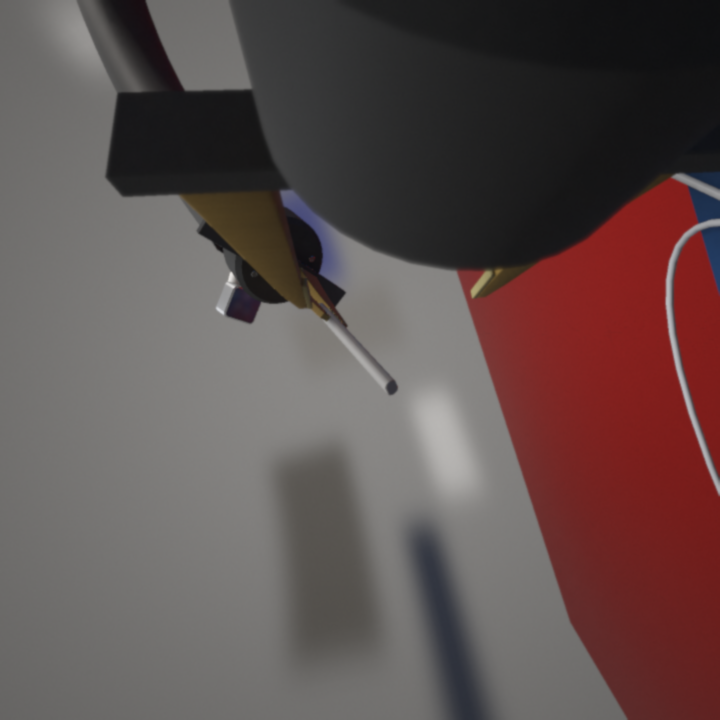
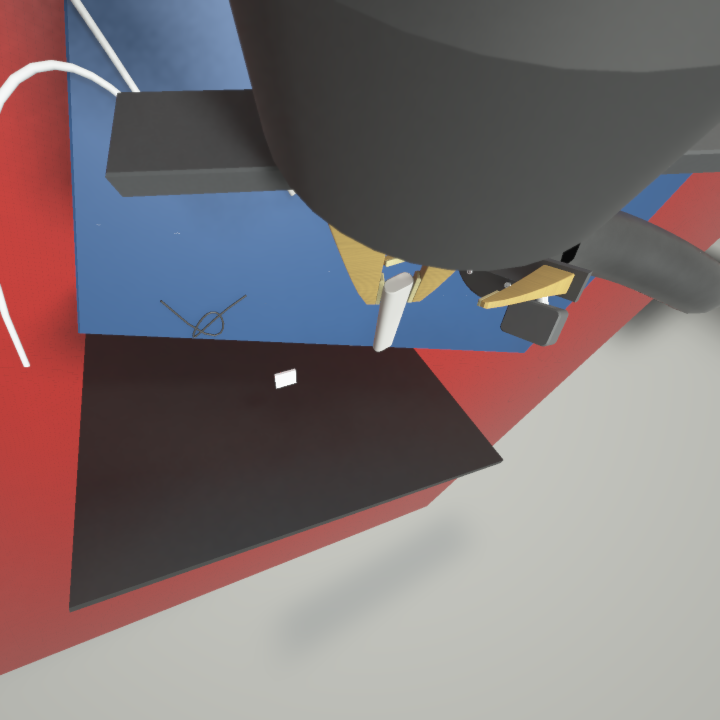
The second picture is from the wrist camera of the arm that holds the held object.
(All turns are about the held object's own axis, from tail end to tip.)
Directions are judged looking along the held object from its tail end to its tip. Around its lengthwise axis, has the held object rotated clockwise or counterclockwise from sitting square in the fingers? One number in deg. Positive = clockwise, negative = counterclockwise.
-23.5
